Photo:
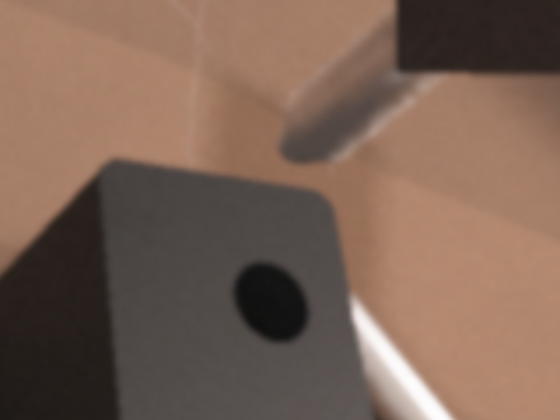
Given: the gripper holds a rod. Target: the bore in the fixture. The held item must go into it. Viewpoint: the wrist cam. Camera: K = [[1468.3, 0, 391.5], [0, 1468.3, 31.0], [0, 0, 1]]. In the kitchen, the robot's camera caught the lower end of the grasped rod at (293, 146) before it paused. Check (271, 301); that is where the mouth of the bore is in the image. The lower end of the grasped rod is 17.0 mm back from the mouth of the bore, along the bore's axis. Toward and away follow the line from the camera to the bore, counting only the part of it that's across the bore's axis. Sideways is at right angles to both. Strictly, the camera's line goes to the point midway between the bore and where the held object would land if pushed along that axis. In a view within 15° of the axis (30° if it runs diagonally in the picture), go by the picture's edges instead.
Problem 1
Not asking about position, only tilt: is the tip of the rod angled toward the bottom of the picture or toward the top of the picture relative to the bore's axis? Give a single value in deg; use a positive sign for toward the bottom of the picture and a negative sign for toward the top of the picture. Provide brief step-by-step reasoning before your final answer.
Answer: Tip at (293, 146)
10 mm back along its center line: (344, 103)
If it were straight, that would be at (344, 99)
The difference has a component of 2.9 px toward the bottom of the picture
At about 9.66 px/mm, that's 2.9 / 9.66 = 0.3 mm
Its tail end leans asin(0.3 / 10) = 2° that way, so its tip points toward the top of the picture
So: -2
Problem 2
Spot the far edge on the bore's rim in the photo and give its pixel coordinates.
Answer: (296, 279)
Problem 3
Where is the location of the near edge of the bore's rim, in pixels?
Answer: (246, 325)
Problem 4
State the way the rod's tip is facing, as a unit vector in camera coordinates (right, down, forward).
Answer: [-0.57, 0.50, 0.65]
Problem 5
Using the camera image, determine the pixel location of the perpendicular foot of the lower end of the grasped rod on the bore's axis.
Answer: (355, 234)
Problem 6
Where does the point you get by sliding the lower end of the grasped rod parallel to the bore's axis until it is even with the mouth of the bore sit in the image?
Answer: (214, 219)
